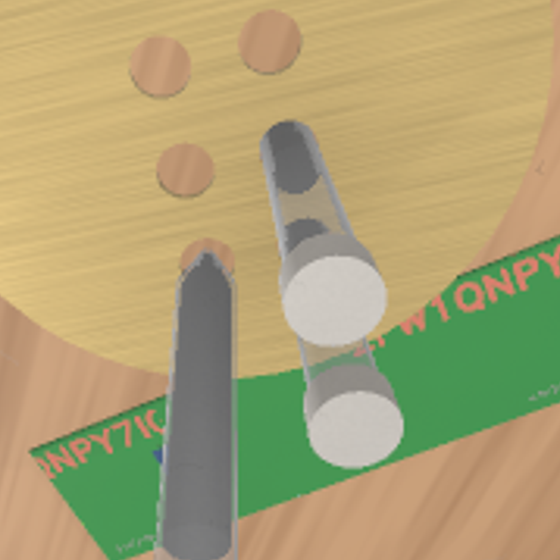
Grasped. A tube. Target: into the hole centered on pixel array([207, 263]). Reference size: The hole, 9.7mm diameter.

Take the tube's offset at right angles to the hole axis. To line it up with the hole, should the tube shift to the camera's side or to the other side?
the other side

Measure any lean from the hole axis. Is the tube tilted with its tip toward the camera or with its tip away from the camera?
It's tilted 13° with its tip toward the camera.

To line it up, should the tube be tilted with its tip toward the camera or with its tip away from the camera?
Tilt it 13° with its tip away from the camera.

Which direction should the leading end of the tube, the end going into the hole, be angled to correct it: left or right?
left

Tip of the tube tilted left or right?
Right
